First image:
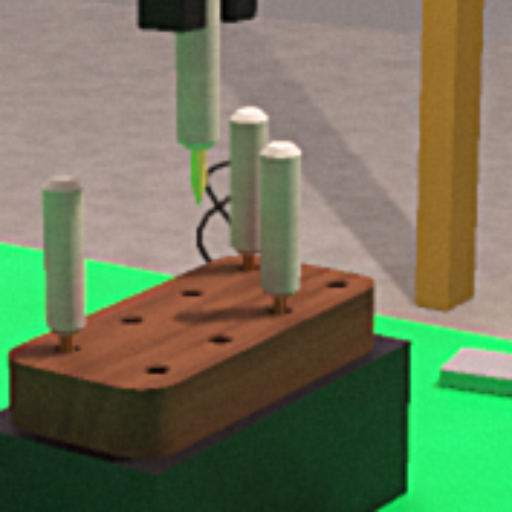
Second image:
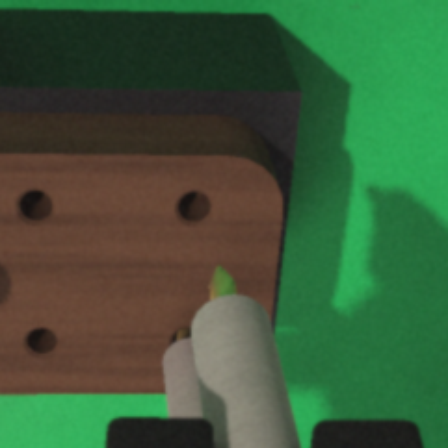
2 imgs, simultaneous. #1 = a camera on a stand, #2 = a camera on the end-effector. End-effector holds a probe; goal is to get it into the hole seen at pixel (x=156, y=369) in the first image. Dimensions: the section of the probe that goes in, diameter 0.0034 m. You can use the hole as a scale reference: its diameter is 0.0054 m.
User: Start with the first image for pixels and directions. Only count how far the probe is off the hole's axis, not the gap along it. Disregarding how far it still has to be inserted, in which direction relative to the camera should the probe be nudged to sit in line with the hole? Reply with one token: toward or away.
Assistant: away
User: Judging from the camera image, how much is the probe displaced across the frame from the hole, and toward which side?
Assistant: 9.9 mm toward the right
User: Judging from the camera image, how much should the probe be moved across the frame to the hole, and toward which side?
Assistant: 9.9 mm toward the left
